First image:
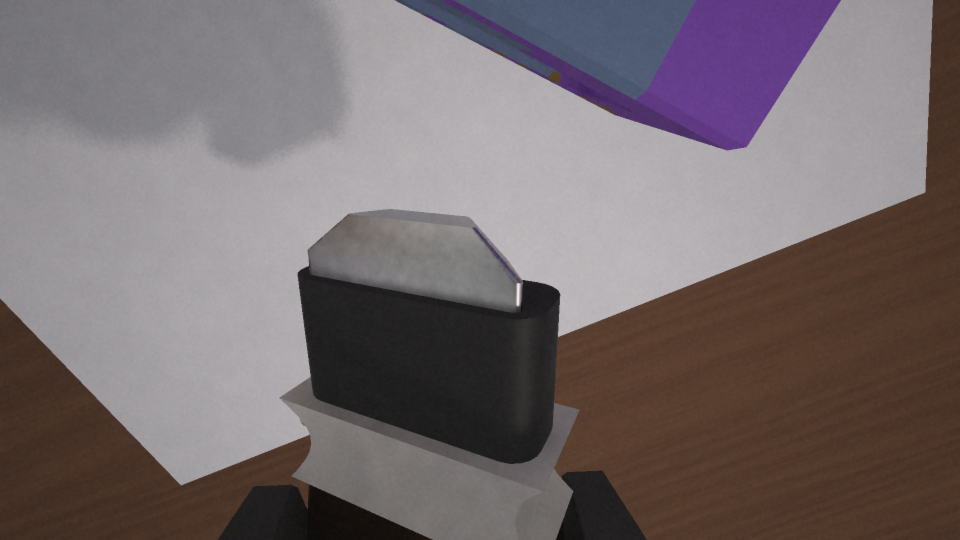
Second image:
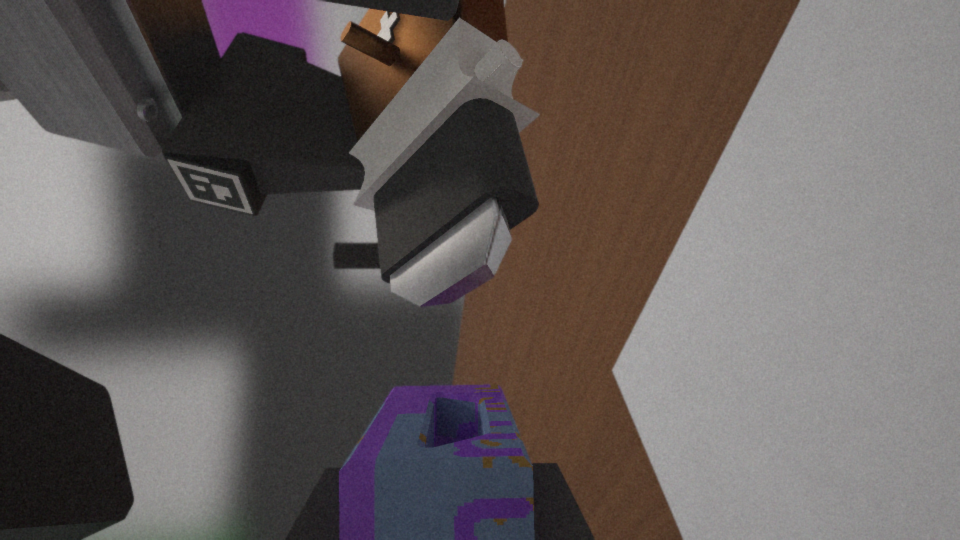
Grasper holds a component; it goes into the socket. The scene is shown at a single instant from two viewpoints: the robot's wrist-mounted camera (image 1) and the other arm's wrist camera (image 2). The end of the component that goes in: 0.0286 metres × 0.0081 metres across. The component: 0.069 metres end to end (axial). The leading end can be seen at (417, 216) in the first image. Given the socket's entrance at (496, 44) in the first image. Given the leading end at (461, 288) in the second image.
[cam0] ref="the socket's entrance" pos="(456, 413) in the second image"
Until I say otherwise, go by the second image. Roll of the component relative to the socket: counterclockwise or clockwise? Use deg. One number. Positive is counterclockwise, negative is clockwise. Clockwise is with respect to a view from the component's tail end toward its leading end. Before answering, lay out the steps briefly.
Across its leading end, its midline runs from (449, 286) to (471, 290)
Matched to the socket, that would run from (446, 291) to (475, 286)
So it's rolled about 42° counterclockwise
Answer: 42

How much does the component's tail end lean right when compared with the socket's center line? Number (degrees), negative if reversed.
-9

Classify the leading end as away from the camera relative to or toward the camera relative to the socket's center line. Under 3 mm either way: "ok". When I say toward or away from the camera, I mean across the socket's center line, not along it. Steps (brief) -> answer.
The second image: leading end at (461, 288), socket at (456, 413)
The first image: leading end at (417, 216), socket at (496, 44)
Let g be the gap along the axis, d the offset away from the second image's camera, and s the offset to the right in the second image
s ≈ 1.0 mm
In the second image it looks 19.2 mm out along the axis: 0.96 g + 0.27 d = 19.2
In the first image it looks -0.7 mm across the axis (right is positive): 0.96 d - 0.26 s = -0.7
Solving: g = 20.1 mm, d = -0.5 mm
Answer: ok

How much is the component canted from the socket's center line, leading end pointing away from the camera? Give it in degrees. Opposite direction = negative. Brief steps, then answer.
If it were straight, the component would be seen about 89° from end-on
It's seen about 112° from end-on
Its tail end leans 112 - 89 = 23° away from the camera, so its leading end points toward the camera
Answer: -23

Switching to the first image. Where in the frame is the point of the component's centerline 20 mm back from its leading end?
(424, 367)

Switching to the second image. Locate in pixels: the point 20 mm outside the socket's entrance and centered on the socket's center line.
(454, 289)

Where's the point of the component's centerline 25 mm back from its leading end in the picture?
(438, 165)

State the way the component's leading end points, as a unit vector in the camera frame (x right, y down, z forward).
[0.17, 0.89, -0.43]

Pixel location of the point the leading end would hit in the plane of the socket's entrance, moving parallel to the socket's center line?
(462, 414)

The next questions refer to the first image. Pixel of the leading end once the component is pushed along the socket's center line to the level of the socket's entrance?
(489, 42)

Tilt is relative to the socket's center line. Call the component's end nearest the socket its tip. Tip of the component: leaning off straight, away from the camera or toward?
Away
